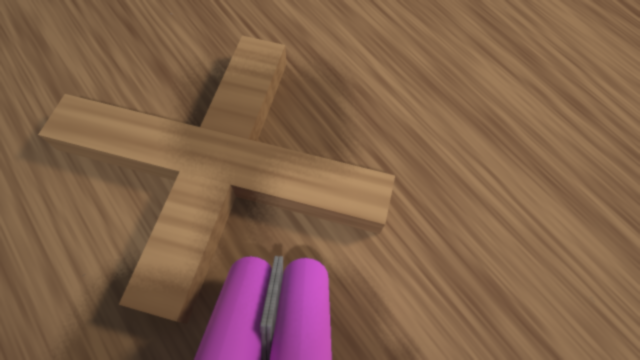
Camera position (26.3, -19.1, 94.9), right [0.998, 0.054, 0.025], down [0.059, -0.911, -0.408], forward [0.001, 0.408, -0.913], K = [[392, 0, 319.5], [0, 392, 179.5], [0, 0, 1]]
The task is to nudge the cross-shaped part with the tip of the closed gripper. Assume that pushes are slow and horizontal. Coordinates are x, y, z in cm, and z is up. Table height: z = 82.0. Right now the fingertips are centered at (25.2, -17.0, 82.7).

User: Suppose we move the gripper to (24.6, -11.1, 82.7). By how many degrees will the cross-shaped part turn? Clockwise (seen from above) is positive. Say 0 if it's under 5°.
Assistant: -31

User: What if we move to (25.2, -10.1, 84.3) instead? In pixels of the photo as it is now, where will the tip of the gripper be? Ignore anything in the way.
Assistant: (295, 64)
